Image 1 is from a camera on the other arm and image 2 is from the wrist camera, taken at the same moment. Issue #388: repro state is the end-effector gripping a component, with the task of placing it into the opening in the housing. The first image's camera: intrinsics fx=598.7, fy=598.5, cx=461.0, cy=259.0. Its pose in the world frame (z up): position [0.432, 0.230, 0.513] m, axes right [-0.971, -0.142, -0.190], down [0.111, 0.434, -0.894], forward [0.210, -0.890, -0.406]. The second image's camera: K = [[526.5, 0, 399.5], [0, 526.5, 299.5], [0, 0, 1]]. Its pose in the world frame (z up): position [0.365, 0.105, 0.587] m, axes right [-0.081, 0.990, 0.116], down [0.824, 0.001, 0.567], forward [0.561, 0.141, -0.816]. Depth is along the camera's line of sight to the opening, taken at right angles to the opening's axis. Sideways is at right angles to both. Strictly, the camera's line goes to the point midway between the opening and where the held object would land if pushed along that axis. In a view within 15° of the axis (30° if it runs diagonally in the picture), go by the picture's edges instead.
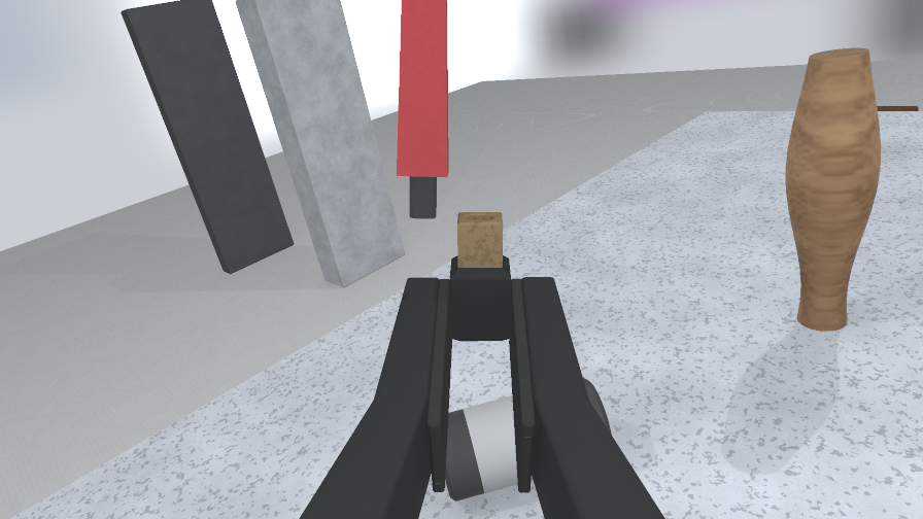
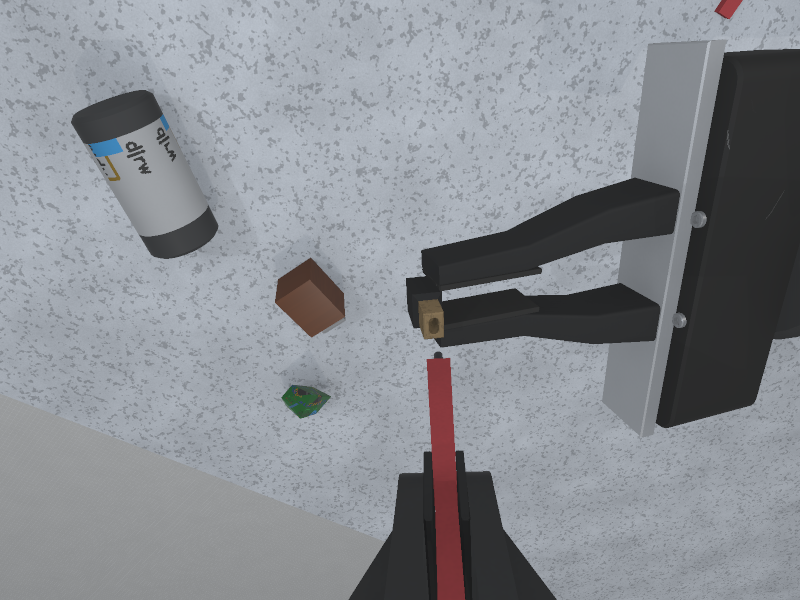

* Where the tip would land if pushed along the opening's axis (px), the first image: (422, 219)

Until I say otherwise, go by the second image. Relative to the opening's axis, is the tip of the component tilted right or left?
Right

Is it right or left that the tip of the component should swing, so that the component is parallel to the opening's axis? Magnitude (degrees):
8° left
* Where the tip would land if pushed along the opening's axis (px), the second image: (438, 357)

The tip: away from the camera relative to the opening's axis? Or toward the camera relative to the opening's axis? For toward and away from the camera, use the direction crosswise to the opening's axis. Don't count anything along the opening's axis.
Away

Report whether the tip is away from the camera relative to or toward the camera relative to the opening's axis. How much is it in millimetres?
10 mm away
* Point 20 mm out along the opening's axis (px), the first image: (479, 100)
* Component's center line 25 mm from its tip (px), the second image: (441, 411)
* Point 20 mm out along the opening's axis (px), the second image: (449, 365)

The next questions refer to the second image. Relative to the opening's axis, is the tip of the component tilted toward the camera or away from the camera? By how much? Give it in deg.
5° away
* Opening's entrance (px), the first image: (480, 217)
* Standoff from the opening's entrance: 0 mm

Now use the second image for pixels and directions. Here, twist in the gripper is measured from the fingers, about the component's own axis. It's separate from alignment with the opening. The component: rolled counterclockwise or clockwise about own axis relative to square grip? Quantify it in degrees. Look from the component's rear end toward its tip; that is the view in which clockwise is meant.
0°
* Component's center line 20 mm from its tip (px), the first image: (424, 98)
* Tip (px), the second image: (438, 358)
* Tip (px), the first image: (422, 217)
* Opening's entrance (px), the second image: (434, 326)
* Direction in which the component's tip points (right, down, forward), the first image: [-0.03, 0.96, 0.28]

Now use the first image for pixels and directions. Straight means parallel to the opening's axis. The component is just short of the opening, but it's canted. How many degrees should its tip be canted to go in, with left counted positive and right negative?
-3°

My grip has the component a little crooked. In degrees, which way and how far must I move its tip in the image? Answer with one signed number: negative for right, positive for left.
-3°
